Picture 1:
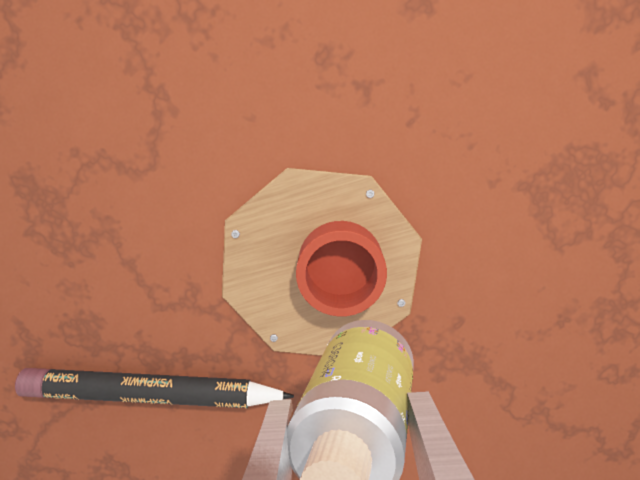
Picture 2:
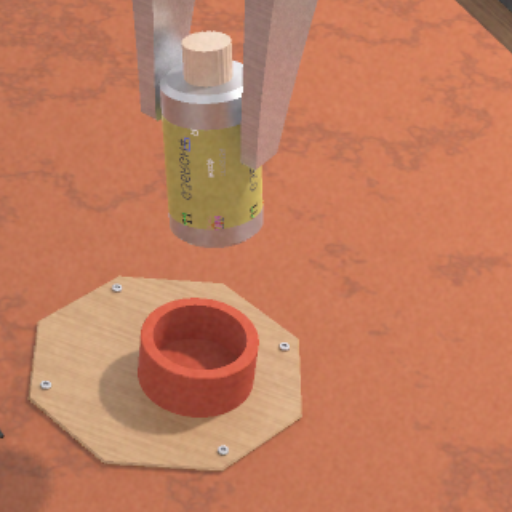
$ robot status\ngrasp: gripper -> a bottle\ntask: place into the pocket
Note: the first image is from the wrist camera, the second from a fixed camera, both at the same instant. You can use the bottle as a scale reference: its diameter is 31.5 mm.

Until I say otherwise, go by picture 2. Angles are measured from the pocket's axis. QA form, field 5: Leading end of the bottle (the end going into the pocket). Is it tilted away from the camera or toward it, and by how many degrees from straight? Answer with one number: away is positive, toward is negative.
-9°

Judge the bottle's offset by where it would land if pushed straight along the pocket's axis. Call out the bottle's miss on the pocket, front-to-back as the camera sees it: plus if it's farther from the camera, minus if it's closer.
-13 mm

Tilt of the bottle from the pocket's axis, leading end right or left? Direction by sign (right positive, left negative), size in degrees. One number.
8

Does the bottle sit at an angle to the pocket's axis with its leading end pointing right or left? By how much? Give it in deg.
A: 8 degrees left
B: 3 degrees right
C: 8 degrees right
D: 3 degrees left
C

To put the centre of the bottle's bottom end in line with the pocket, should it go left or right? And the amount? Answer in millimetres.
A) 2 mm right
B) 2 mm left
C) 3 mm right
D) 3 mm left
B

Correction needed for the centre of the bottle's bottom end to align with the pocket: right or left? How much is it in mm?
left, 2 mm
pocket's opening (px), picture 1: (341, 275)
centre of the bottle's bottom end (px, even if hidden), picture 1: (369, 358)
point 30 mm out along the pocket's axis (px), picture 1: (343, 299)
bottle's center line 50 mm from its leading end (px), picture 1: (345, 444)
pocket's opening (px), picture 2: (200, 336)
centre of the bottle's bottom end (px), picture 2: (216, 227)
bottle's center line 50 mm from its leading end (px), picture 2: (209, 91)
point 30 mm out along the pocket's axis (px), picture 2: (206, 275)
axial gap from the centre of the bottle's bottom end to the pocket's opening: 63 mm
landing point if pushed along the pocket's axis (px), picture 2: (201, 360)
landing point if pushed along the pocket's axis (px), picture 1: (359, 292)
